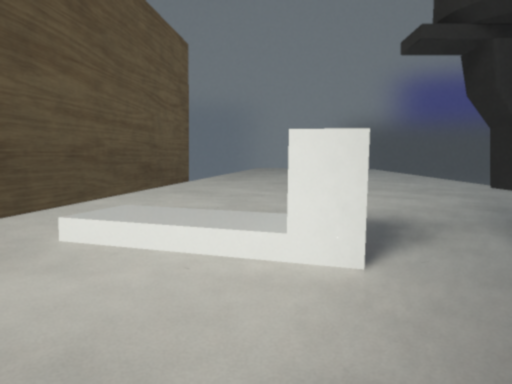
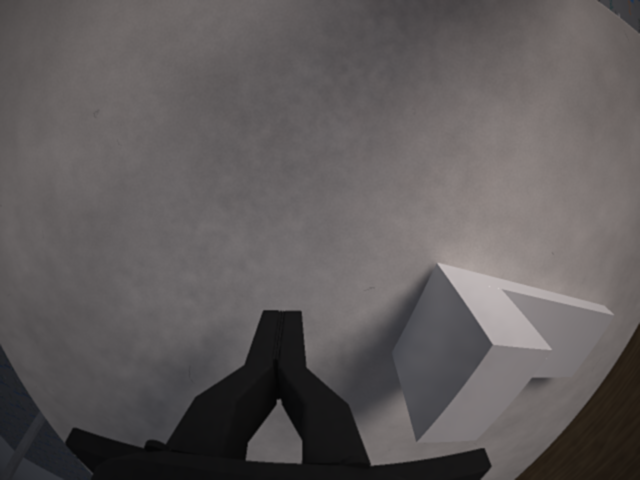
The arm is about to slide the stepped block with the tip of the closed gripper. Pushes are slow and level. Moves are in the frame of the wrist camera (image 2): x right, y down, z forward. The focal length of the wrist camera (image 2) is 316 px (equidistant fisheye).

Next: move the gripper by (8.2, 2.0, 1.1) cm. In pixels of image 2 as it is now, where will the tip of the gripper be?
(478, 361)

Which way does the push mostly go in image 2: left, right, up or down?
right

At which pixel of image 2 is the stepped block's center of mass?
(504, 345)

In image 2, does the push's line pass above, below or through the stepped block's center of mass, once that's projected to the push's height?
Through it

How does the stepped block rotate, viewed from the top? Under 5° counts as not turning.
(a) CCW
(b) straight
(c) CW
b
